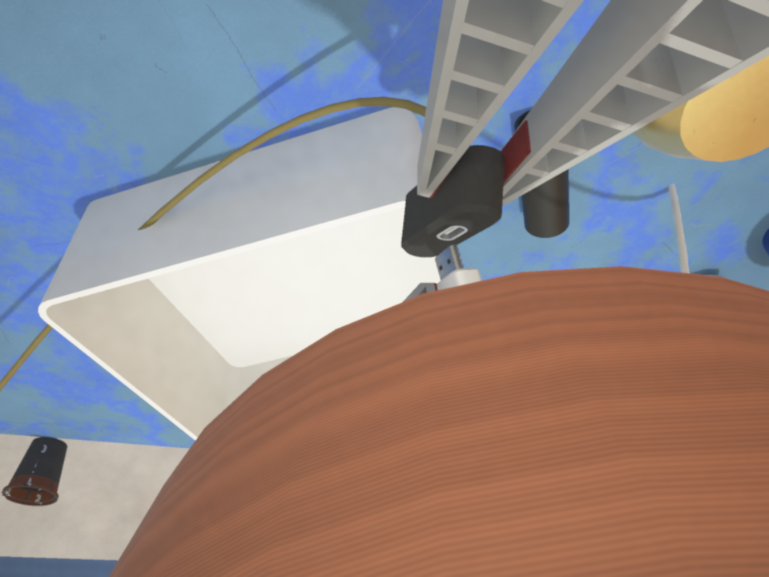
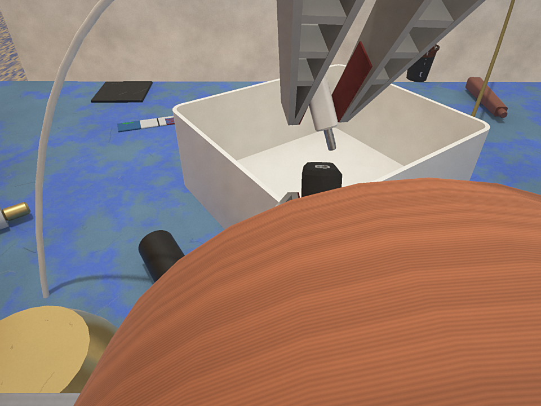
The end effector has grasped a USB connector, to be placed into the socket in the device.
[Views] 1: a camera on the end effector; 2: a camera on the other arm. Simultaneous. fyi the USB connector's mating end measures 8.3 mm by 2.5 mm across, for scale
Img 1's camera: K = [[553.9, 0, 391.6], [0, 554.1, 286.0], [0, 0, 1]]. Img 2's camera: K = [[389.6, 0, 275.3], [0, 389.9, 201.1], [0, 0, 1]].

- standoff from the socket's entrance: 6.3 mm
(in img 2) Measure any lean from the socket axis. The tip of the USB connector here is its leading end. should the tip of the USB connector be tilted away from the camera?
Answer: no
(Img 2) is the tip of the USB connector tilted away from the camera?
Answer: yes
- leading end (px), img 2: (332, 147)
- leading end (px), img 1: (445, 251)
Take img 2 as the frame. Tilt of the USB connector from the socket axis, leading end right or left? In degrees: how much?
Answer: right, 16 degrees
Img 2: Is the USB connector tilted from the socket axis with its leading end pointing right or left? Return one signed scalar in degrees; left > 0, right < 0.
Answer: -16
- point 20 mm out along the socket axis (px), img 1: (445, 312)
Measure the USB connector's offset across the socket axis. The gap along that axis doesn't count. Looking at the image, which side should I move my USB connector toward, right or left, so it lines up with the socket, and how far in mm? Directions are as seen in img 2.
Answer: Left, 2.9 mm
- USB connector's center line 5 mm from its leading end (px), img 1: (451, 271)
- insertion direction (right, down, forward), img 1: [0.10, -0.96, 0.28]
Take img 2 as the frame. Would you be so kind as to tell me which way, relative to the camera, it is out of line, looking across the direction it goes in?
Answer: Toward the camera
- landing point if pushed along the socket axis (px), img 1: (447, 226)
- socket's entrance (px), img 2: (322, 166)
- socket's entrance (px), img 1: (451, 233)
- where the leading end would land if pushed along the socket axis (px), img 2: (331, 167)
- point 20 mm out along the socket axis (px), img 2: (324, 103)
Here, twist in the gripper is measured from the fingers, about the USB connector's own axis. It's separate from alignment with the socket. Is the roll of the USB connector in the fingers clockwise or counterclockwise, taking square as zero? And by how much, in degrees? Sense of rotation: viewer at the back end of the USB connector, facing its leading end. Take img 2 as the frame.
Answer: clockwise, 28 degrees
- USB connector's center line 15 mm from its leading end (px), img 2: (320, 100)
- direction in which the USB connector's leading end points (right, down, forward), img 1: [-0.23, -0.92, 0.31]
